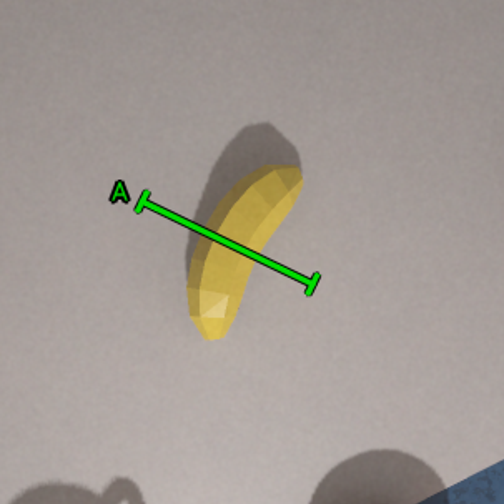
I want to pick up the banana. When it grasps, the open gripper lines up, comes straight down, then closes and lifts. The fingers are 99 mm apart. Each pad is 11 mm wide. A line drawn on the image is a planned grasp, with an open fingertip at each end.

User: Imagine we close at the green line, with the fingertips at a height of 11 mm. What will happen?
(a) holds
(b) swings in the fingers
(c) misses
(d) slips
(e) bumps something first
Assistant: a
